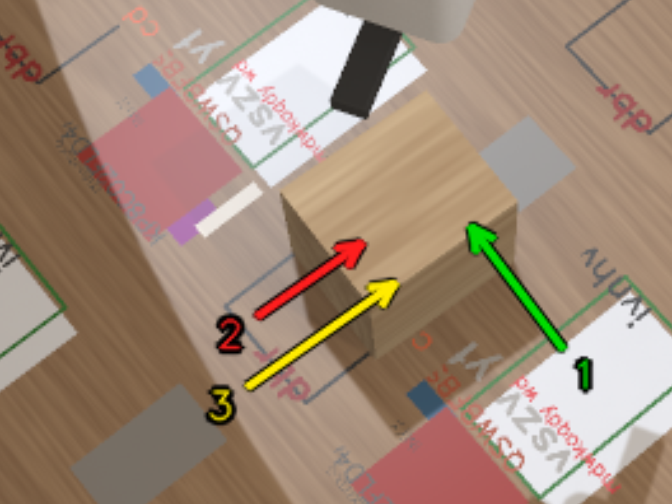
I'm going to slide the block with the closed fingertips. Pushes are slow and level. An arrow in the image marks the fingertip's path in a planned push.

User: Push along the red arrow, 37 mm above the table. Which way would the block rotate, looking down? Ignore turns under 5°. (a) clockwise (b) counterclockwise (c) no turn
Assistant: c
